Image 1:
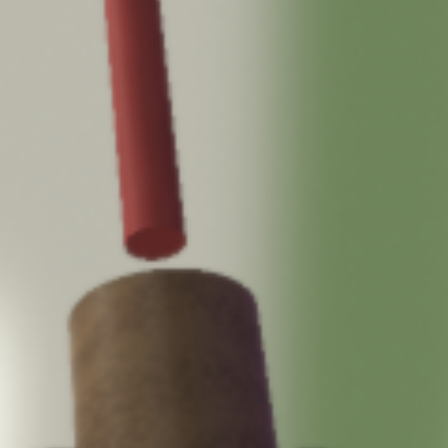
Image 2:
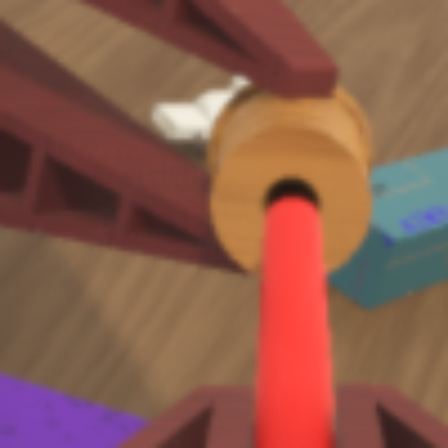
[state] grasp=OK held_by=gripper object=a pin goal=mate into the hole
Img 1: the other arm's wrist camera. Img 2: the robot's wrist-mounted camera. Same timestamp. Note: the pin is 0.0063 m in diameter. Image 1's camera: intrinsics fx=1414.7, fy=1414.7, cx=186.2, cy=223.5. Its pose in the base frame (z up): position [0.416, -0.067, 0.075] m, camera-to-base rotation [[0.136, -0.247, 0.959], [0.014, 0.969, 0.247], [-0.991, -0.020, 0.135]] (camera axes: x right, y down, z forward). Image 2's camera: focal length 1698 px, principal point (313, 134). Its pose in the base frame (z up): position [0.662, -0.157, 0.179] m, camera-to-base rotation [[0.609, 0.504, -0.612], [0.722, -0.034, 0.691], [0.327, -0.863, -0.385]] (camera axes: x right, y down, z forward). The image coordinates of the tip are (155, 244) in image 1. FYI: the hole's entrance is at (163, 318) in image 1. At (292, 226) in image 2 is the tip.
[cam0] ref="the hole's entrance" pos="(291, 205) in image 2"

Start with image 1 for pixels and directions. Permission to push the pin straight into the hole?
Yes. It's lined up and straight, so guide it straight in.
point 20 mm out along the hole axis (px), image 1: (146, 153)
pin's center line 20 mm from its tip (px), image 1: (140, 89)
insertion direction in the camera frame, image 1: [0.10, 0.83, -0.55]
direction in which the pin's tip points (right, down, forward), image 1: [0.09, 0.83, -0.55]
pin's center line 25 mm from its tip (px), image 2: (293, 299)
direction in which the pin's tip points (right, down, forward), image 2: [-0.02, -0.23, 0.97]
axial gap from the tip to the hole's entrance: 8.7 mm
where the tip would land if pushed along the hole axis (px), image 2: (292, 205)
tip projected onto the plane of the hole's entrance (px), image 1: (162, 319)
